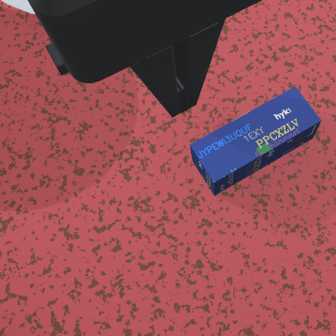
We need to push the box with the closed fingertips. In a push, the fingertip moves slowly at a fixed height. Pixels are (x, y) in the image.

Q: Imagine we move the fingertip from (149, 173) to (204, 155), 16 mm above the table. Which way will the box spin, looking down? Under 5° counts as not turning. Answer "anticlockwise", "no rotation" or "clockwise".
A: no rotation

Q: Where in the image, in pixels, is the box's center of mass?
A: (254, 141)

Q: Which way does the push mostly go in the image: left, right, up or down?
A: right
